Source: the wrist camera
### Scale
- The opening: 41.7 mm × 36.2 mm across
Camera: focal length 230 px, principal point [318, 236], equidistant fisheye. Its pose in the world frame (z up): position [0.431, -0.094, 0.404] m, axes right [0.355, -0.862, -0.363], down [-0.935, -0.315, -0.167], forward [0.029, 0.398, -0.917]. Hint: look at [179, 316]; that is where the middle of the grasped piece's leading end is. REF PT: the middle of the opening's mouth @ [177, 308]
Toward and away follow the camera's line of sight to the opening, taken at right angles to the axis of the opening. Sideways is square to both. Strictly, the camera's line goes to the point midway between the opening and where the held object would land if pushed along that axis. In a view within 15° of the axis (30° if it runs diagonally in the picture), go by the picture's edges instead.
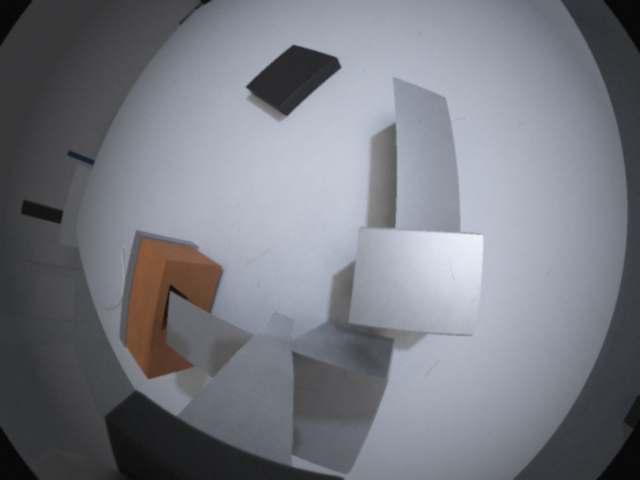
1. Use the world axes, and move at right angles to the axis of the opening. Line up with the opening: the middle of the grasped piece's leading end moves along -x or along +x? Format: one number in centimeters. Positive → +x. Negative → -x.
0.04

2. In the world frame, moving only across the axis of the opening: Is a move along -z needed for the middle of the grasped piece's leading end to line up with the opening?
Yes

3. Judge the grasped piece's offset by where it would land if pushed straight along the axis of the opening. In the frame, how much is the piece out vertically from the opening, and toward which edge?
3.4 mm, toward the bottom edge

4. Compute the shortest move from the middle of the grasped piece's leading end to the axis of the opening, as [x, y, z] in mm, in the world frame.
[0.4, 0.0, -4.8]

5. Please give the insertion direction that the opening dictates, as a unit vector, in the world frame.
[0.00, 1.00, 0.00]

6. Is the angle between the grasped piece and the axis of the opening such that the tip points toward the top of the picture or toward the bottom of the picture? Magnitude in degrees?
Down, 8°

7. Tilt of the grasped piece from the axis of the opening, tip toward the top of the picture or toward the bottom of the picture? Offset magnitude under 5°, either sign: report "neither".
Down

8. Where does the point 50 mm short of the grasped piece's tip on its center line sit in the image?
[227, 345]

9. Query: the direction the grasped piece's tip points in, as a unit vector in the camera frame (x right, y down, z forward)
[-0.91, -0.15, 0.38]

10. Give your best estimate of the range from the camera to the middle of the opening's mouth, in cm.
19.1 cm

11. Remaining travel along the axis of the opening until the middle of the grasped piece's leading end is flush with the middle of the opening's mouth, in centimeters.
1.10 cm

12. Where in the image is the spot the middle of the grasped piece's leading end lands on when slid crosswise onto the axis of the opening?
[184, 315]

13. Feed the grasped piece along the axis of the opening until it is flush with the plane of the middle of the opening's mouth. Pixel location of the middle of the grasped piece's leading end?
[172, 308]
